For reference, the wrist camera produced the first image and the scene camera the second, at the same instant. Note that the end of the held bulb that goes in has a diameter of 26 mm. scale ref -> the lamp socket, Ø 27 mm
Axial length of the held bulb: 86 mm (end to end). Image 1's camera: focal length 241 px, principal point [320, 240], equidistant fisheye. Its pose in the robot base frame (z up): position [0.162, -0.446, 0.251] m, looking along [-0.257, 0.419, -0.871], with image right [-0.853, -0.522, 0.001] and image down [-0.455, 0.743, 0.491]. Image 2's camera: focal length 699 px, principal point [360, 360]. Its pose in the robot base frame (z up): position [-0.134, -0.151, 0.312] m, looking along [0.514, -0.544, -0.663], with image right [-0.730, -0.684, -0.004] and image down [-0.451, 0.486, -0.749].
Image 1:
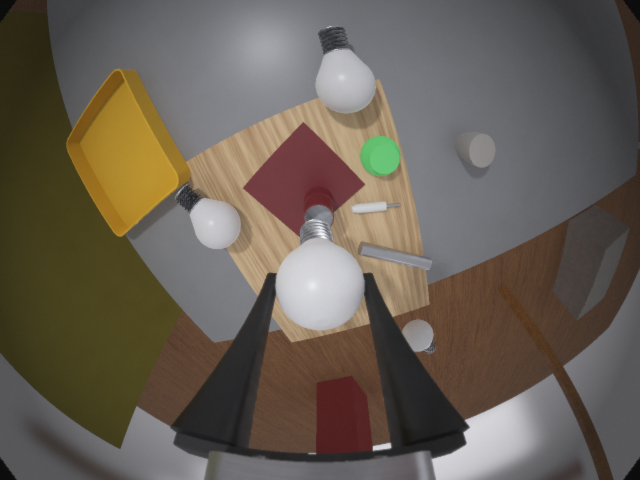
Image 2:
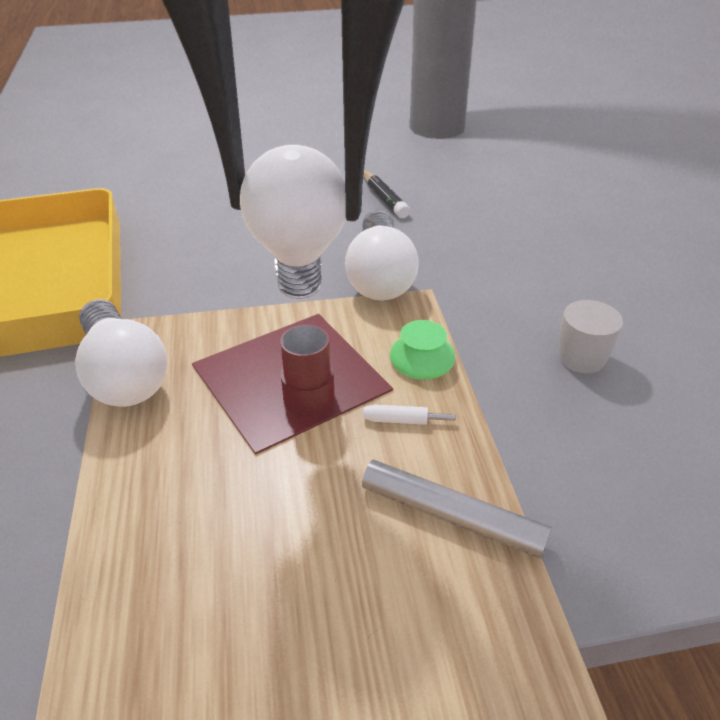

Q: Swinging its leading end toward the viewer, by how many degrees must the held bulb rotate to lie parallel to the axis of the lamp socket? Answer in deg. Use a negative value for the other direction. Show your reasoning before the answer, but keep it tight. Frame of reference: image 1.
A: Leading end at [315, 231]
50 mm back along its center line: [319, 276]
If it were straight, that would be at [314, 267]
The difference has a component of 8.8 px away from the viewer
At about 1.24 px/mm, that's 8.8 / 1.24 = 7.1 mm
Its rear end leans asin(7.1 / 50) = 8° that way, so its leading end points toward the viewer
Answer: -8
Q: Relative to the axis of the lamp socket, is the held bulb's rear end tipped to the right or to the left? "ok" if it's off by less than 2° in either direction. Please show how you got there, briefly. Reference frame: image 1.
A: Leading end at [315, 231]
50 mm back along its center line: [319, 276]
If it were straight, that would be at [314, 267]
The difference has a component of 4.8 px to the right
At about 1.56 px/mm, that's 4.8 / 1.56 = 3.1 mm
Its rear end leans asin(3.1 / 50) = 4° that way, so its leading end points to the left
Answer: Right
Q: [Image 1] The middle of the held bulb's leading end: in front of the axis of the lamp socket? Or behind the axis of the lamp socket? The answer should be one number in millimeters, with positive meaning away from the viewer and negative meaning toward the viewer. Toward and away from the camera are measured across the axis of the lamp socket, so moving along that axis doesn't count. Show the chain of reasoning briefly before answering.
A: Image 1: leading end at [315, 231], lamp socket at [318, 218]
Image 2: leading end at [299, 284], lamp socket at [304, 339]
Let g be the gap along the axis, d the offset away from image 1's camera, and s the offset to the right in image 1
s ≈ -2.4 mm
In image 1 it looks 10.5 mm out along the axis: 0.41 g + 0.91 d + 0.01 s = 10.5
In image 2 it looks 31.9 mm out along the axis: 0.77 g - 0.6 d - 0.21 s = 31.9
Solving: g = 36.8 mm, d = -5.0 mm
Answer: -5.0
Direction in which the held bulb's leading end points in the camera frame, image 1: [-0.06, -0.61, 0.79]
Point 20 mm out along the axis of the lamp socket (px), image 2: [302, 313]
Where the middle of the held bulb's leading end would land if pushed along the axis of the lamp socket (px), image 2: [303, 333]
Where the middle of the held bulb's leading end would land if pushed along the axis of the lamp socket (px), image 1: [316, 213]
